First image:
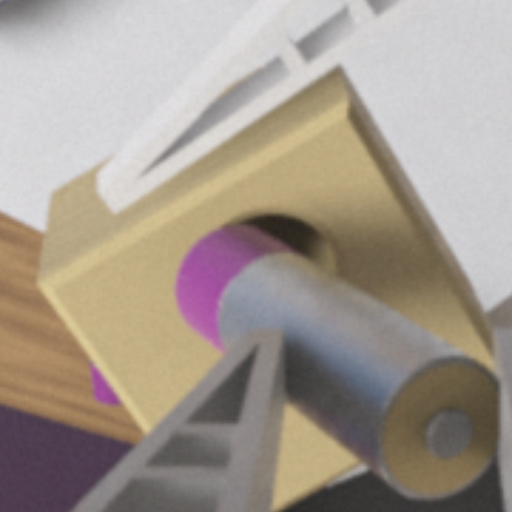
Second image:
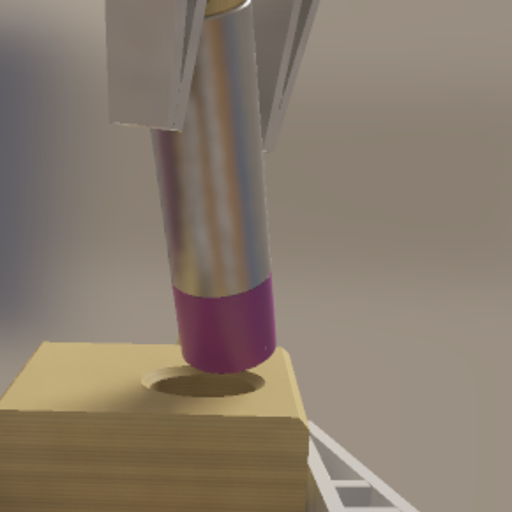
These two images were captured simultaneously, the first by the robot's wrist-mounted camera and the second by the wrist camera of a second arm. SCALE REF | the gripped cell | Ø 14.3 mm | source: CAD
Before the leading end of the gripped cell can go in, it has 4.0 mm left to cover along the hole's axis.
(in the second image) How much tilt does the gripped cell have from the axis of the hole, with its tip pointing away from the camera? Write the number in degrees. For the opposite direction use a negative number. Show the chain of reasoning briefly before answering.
If it were straight, the gripped cell would be seen about 77° from end-on
It's seen about 57° from end-on
Its rear end leans 77 - 57 = 20° closer to the camera, so its tip points farther from the camera
=> 20

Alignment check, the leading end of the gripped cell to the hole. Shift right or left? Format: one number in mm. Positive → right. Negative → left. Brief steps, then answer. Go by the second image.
Tip at (228, 348), hole at (202, 380)
Gap along the axis ≈ 4.0 mm
Pushed straight in, it lands at (228, 374)
Its miss has a component of 25.1 px right
Scale that way ≈ 6.71 px/mm
Offset = 25.1 / 6.71 = 3.7 mm
=> -3.7

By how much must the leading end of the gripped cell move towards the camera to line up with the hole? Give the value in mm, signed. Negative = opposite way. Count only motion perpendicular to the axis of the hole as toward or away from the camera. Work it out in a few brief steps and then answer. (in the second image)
The second image: tip at (228, 348), hole at (202, 380)
The first image: tip at (230, 282), hole at (273, 278)
Let g be the gap along the axis, d the offset away from the second image's camera, and s the offset to the right in the second image
s ≈ 3.7 mm
In the second image it looks 4.9 mm out along the axis: 0.97 g + 0.26 d = 4.9
In the first image it looks -5.0 mm across the axis (right is positive): -0.94 d - 0.35 s = -5.0
Solving: g = 4.0 mm, d = 3.9 mm
=> 3.9
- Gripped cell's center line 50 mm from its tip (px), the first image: (444, 430)
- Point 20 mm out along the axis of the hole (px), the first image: (285, 345)
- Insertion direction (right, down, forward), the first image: [-0.11, -0.39, 0.92]
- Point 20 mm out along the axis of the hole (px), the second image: (206, 243)
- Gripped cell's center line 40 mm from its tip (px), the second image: (200, 84)
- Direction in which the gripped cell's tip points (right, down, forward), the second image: [0.14, 0.79, 0.60]
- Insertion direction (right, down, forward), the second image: [0.00, 0.95, 0.31]
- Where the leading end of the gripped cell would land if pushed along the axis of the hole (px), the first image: (228, 270)

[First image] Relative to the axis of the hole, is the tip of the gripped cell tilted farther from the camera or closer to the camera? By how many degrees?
Farther, 1 deg

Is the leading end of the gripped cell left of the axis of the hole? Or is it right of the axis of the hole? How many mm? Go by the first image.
Left, 5.1 mm

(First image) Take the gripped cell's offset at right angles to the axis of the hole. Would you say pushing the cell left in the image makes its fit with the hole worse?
Yes
